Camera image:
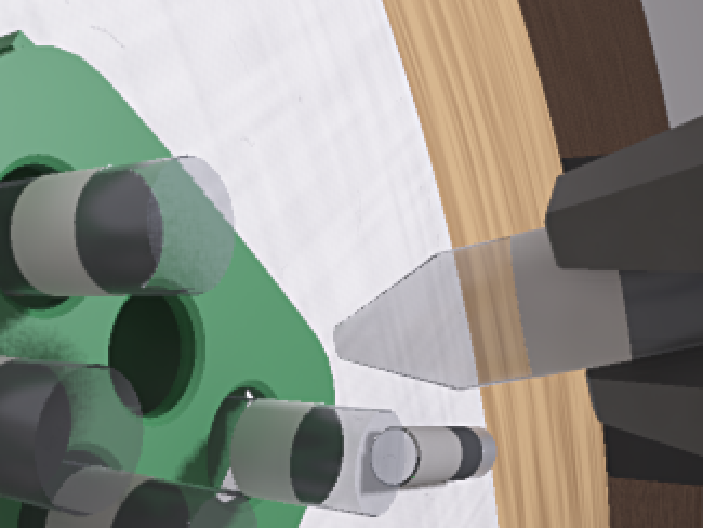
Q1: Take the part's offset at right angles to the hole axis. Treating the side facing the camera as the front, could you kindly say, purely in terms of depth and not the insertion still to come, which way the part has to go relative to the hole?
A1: Toward the back
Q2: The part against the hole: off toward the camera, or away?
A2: toward the camera
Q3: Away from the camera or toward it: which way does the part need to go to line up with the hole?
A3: away
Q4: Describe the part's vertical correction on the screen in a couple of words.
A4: Move it down
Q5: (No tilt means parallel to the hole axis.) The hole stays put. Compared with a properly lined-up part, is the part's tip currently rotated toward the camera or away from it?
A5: The tip is rotated 16° toward the camera.
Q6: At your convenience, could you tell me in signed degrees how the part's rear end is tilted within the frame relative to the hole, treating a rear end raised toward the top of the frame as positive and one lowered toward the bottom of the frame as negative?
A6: +11°
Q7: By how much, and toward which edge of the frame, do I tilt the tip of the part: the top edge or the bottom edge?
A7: 11° toward the top edge
